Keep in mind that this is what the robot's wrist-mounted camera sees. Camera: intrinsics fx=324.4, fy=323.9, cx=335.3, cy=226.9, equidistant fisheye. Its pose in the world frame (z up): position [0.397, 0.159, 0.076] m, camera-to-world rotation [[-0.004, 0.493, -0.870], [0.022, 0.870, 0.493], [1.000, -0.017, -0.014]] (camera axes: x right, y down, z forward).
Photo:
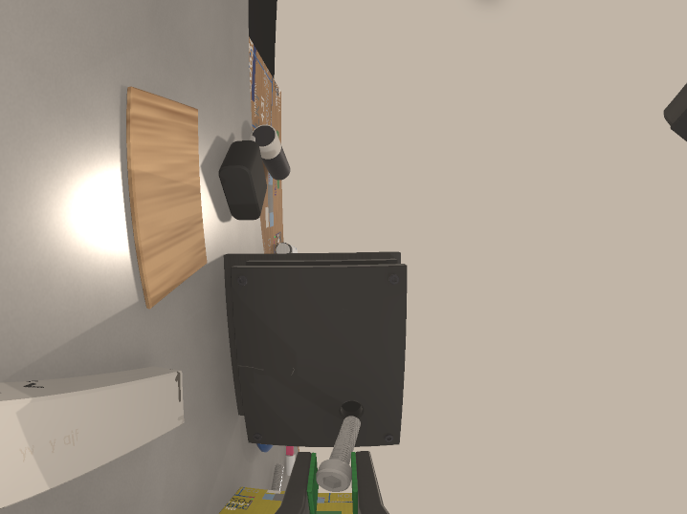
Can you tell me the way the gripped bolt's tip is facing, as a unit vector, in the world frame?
[-0.86, 0.48, 0.20]
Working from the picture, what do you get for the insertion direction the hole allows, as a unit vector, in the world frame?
[-0.87, 0.49, 0.00]
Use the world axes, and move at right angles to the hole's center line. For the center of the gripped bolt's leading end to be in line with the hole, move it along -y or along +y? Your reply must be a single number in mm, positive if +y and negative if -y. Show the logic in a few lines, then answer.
Move right ≈ 0.0 mm, along [-0.02, -0.04, 1.00]
Move farther from the camera ≈ -4.3 mm, along [0.49, 0.87, 0.05]
y: 0.0 × -0.04 + -4.3 × 0.87 = -3.7 mm
Answer: -3.7
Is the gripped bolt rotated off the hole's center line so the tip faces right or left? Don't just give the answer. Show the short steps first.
Tip at (352, 422)
30 mm back along its center line: (337, 465)
If it were straight, that would be at (354, 465)
The difference has a component of 16.5 px left
At about 2.75 px/mm, that's 16.5 / 2.75 = 6.0 mm
Its back end leans asin(6.0 / 30) = 12° that way, so its tip points right
Answer: right
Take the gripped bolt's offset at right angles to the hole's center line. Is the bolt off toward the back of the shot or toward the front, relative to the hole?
Toward the back
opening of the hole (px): (351, 410)
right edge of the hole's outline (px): (362, 409)
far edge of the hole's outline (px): (351, 418)
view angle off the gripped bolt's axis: 36 deg
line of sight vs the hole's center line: 32 deg
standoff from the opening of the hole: 3.9 mm
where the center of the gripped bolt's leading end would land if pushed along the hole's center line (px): (351, 418)
